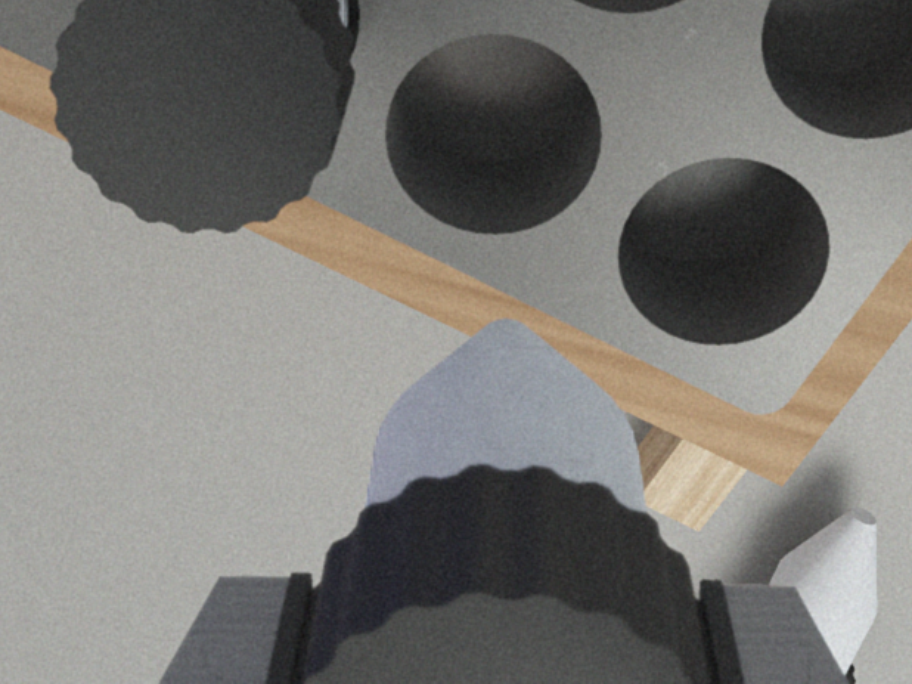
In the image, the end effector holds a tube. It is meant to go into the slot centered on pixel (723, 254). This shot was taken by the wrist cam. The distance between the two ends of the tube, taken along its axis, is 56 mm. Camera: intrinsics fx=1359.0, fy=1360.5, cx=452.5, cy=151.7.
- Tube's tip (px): [506, 343]
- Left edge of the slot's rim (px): [619, 270]
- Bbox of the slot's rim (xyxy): [618, 158, 829, 344]
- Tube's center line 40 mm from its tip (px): [504, 603]
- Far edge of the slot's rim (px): [734, 344]
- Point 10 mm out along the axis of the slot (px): [734, 290]
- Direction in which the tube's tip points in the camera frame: [0.04, -0.39, 0.92]
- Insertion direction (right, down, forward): [0.04, -0.39, 0.92]
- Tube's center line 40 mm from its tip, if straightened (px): [504, 604]
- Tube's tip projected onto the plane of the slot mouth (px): [506, 198]
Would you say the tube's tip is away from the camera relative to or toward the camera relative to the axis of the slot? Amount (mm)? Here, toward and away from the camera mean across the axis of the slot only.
Toward, 13.0 mm
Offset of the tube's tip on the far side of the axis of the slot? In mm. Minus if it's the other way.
-13.0
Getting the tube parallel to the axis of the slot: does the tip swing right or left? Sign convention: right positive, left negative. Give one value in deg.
0.0
